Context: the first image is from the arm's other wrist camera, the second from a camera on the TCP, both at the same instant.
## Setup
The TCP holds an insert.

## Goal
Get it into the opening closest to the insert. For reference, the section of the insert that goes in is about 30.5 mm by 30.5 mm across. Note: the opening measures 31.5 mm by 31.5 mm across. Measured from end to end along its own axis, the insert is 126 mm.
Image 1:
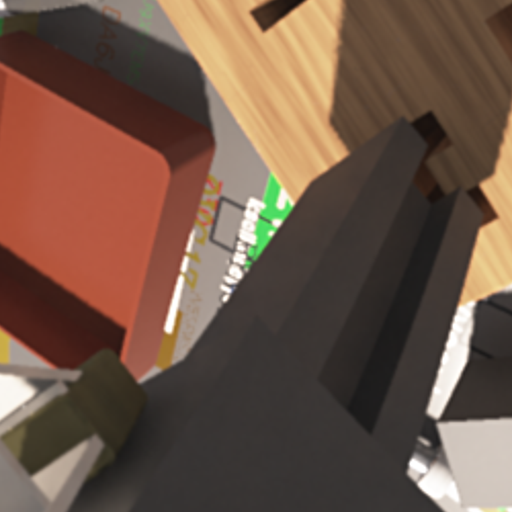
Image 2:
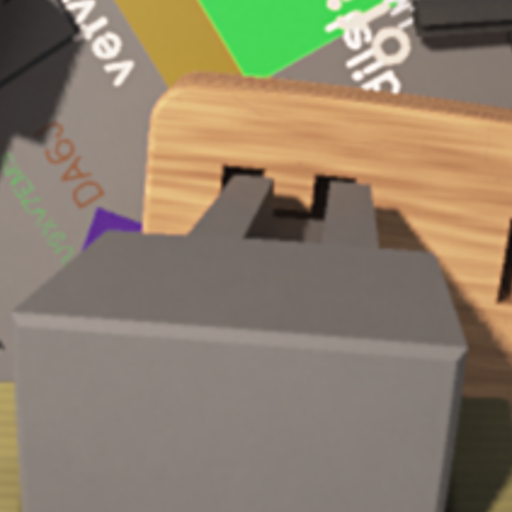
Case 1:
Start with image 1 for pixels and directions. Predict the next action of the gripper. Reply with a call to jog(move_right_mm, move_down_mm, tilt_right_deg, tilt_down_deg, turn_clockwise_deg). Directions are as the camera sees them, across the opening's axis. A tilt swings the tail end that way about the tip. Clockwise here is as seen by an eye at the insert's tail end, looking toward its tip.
jog(2.1, 2.1, -6, -6, 3)
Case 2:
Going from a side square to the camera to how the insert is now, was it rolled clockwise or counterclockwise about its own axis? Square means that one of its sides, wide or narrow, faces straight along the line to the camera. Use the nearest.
Clockwise
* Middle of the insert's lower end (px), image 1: (395, 197)
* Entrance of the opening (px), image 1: (415, 192)
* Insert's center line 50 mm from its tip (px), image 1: (333, 322)
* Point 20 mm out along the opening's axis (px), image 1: (389, 224)
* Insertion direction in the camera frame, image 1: [0.44, -0.33, 0.84]
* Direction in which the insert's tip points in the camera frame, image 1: [0.34, -0.43, 0.84]
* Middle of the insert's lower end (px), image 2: (298, 246)
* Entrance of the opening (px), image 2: (283, 237)
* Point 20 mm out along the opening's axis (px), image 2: (289, 257)
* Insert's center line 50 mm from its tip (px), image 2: (282, 311)
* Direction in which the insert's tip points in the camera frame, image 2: [0.17, -0.35, 0.92]
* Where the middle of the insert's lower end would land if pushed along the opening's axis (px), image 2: (295, 236)
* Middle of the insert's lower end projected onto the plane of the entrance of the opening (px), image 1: (407, 183)
